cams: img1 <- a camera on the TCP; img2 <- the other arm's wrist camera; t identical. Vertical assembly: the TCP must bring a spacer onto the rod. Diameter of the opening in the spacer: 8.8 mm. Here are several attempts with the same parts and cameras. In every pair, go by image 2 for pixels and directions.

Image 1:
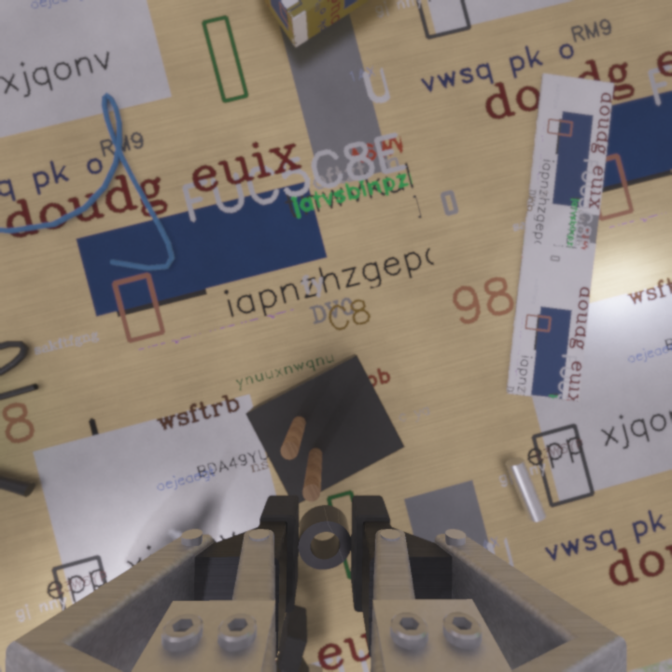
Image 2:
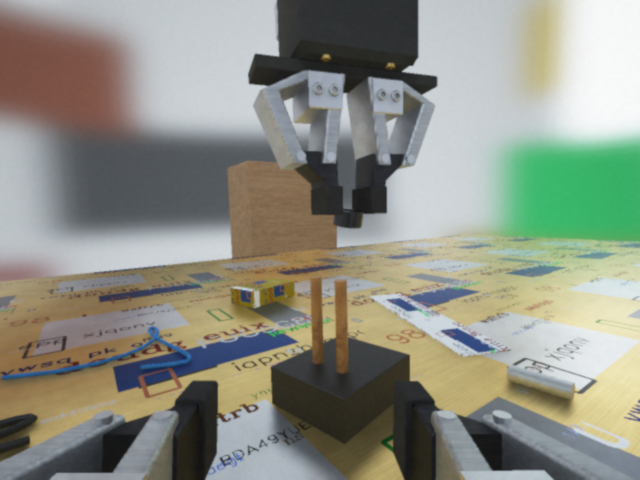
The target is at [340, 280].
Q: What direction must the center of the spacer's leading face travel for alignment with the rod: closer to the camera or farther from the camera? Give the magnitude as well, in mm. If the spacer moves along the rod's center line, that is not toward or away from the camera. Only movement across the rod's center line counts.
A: closer, 2.6 mm
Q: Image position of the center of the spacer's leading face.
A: [347, 225]

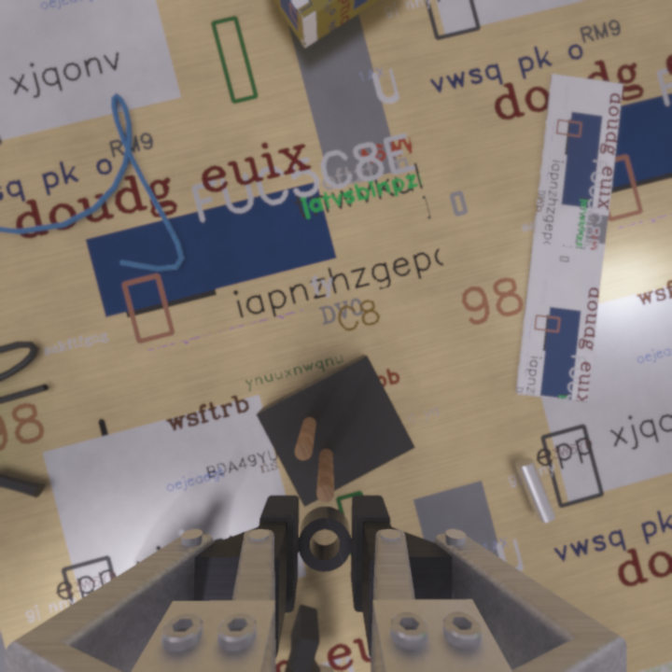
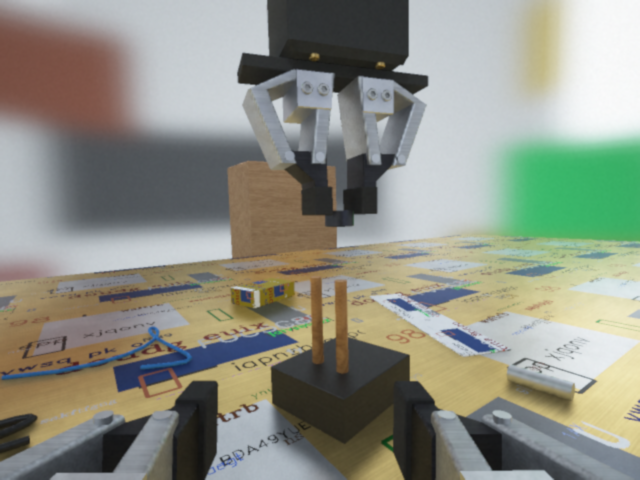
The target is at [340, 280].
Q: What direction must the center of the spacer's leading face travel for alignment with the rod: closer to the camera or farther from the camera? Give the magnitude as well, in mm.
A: 0.0 mm
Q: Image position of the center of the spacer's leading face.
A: [339, 226]

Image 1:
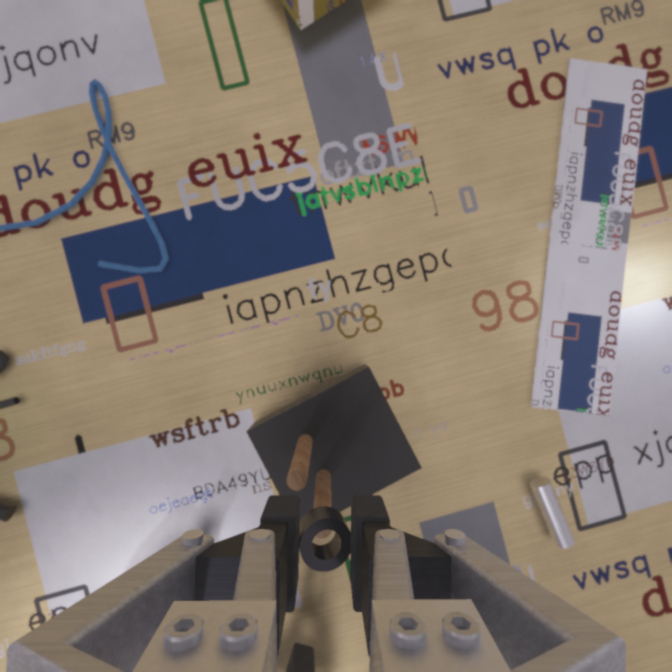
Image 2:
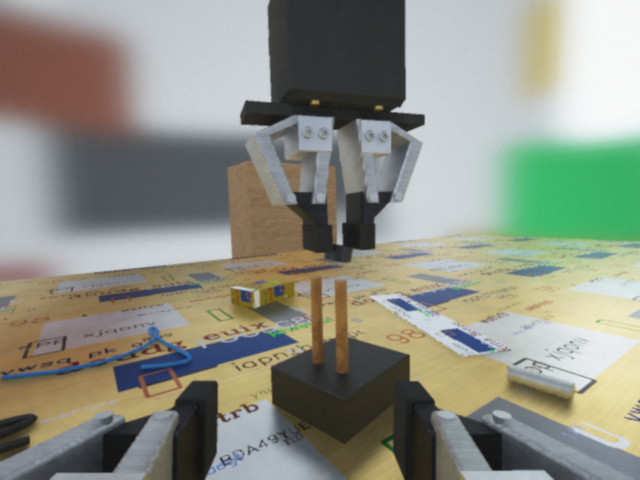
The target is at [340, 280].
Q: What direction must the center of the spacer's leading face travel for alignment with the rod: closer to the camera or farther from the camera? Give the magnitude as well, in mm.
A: closer, 4.1 mm
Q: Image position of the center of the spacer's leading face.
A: [337, 260]

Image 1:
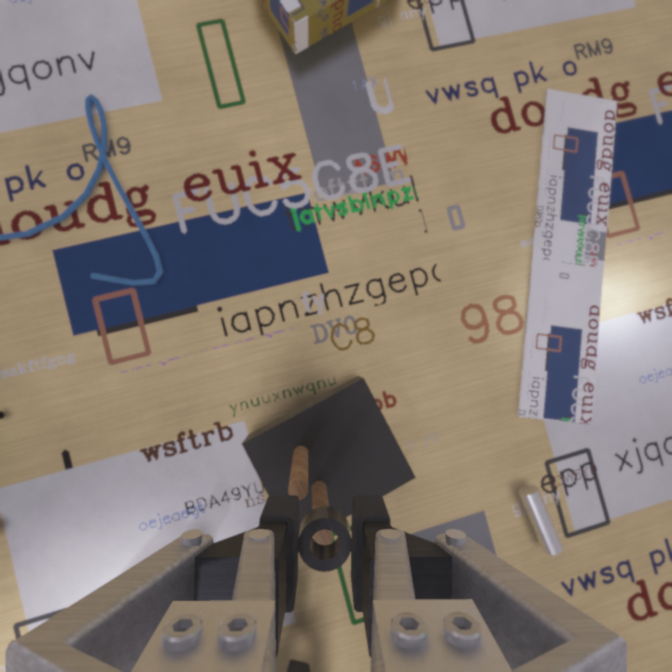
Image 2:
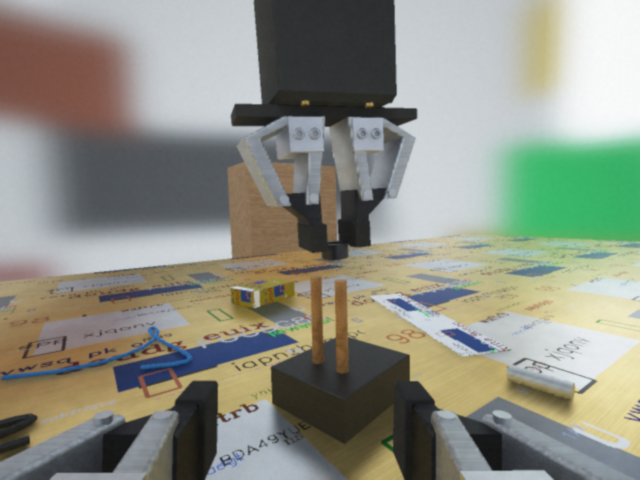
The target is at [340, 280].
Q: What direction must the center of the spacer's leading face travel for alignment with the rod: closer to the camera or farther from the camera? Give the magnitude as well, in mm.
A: closer, 7.0 mm
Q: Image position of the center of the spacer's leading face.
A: [335, 257]
